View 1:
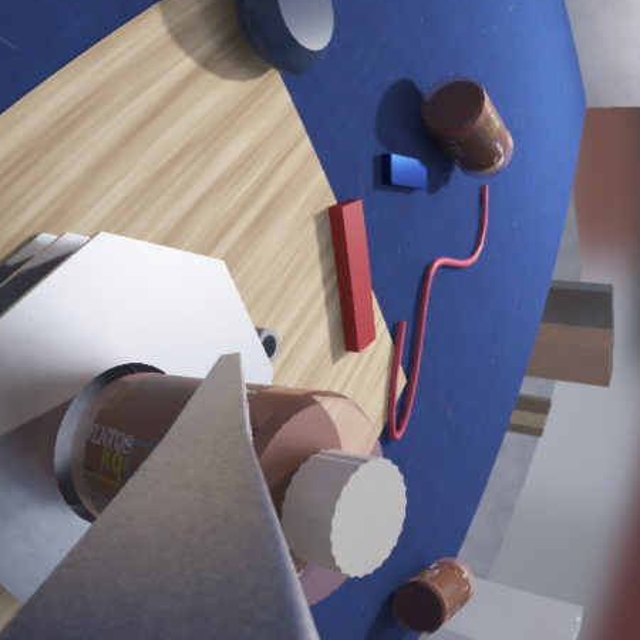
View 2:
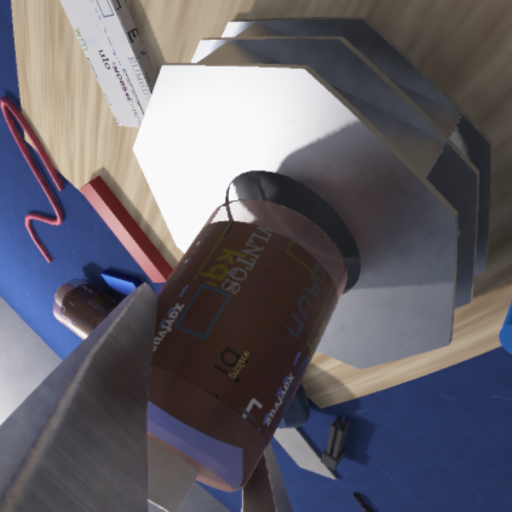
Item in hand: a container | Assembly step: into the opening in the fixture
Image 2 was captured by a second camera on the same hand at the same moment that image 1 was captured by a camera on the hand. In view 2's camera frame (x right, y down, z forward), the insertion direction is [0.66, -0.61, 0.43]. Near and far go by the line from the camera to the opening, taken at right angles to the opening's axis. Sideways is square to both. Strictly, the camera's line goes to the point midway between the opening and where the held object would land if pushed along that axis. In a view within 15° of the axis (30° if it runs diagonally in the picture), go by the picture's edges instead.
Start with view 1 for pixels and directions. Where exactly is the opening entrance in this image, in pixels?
(127, 446)
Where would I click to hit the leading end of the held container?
(140, 451)
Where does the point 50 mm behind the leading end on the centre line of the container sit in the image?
(261, 489)
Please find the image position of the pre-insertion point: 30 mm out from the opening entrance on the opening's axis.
(201, 476)
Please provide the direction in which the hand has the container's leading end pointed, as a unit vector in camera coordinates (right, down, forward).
[-0.60, 0.04, 0.80]
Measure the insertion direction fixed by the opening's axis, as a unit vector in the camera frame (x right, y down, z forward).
[-0.71, -0.08, 0.70]
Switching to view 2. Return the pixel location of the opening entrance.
(289, 237)
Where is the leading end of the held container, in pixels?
(278, 249)
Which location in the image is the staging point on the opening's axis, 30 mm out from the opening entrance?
(228, 306)
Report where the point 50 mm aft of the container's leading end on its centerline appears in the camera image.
(195, 393)
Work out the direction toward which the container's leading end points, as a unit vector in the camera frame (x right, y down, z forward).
[0.52, -0.71, 0.47]
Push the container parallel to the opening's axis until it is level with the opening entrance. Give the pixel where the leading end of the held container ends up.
(288, 237)
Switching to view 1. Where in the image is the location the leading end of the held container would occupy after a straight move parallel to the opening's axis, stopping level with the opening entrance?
(128, 446)
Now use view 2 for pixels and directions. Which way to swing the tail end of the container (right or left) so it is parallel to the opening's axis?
Left
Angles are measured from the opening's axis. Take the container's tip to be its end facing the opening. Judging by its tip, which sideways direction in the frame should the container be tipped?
Right
